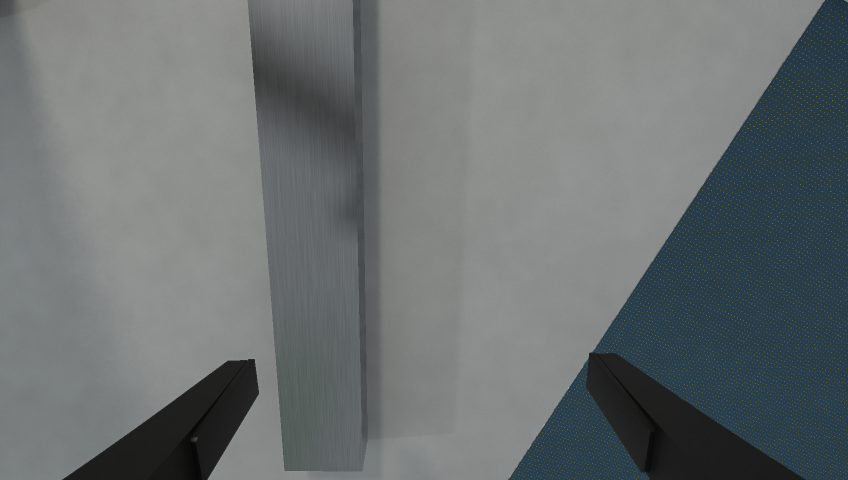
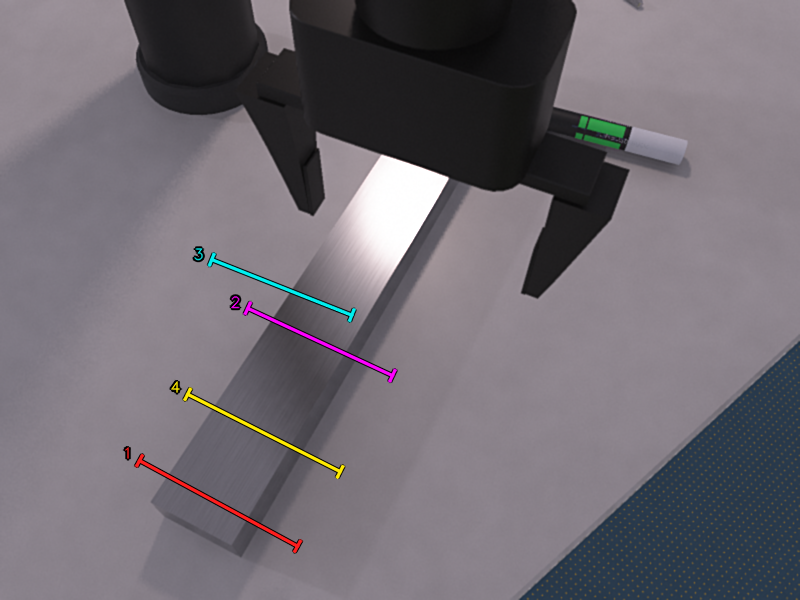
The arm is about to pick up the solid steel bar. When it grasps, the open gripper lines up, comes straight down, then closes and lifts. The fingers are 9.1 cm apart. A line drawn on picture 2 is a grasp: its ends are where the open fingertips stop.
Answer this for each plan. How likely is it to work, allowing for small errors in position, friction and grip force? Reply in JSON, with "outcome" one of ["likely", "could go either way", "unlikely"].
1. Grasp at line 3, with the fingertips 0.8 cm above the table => {"outcome": "unlikely"}
